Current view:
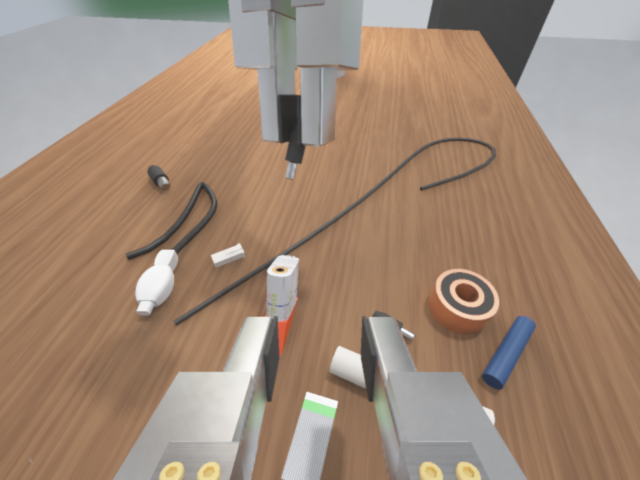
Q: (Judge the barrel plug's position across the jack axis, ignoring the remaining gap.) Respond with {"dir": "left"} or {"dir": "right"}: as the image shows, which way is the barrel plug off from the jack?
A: {"dir": "right"}

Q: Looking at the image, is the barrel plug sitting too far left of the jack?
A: No

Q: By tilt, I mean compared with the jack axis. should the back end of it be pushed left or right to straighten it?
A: left

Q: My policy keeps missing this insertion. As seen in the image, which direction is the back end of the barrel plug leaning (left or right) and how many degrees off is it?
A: Right, 10 degrees

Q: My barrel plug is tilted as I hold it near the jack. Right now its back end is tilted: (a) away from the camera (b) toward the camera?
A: a
